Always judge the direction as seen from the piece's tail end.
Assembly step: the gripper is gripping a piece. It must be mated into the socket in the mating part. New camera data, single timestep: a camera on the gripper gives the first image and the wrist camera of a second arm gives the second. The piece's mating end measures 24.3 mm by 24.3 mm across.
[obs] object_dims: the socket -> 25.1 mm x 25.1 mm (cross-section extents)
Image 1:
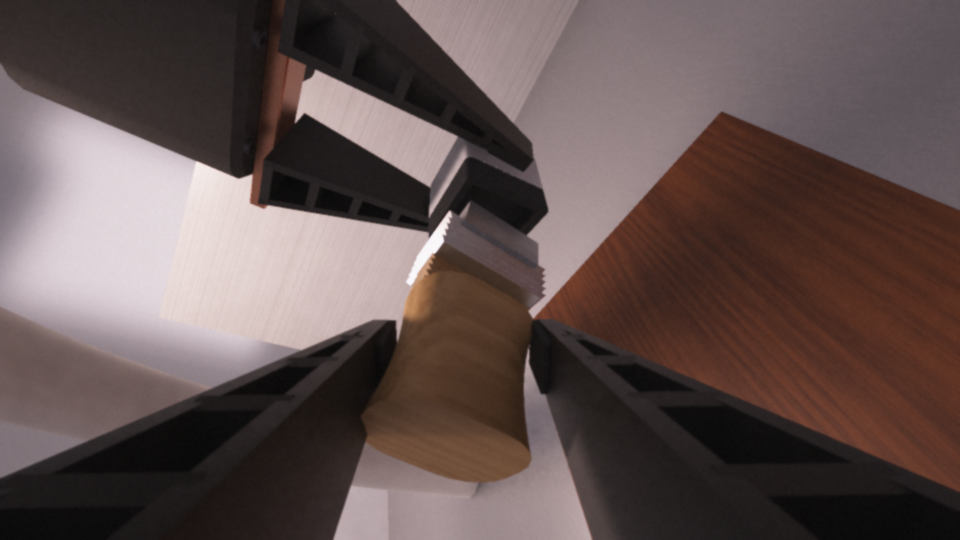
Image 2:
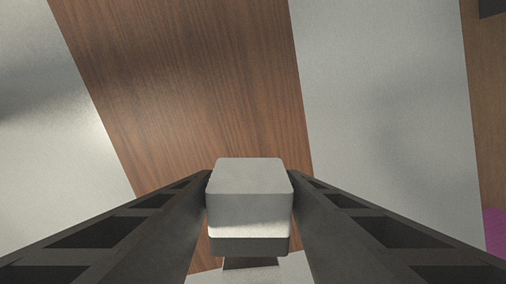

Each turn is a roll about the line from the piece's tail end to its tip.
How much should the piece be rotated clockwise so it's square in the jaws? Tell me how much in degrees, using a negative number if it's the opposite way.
-31.1
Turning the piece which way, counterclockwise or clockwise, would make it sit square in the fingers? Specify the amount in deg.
counterclockwise, 31.1 deg
